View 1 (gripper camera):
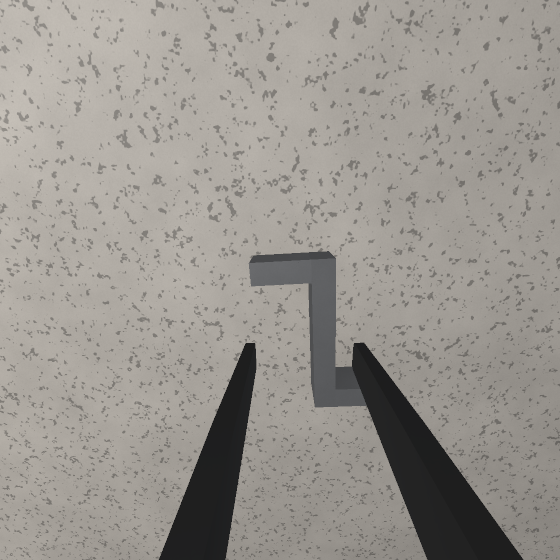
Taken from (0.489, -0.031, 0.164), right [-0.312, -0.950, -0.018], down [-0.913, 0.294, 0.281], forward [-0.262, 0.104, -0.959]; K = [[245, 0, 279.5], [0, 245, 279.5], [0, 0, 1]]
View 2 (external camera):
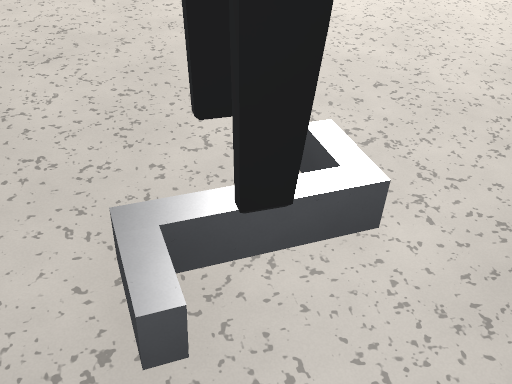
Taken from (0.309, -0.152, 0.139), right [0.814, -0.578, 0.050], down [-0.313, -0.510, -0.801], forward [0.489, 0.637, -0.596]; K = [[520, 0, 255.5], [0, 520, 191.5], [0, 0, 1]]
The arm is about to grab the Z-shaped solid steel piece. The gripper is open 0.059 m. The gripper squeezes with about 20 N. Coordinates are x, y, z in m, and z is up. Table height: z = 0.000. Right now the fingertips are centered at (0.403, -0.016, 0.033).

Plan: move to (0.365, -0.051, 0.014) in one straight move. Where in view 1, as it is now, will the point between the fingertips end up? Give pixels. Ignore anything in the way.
(364, 370)

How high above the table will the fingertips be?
0.014 m

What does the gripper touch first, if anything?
The Z-shaped solid steel piece

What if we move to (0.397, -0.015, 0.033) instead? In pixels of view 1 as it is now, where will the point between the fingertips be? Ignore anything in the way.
(305, 362)
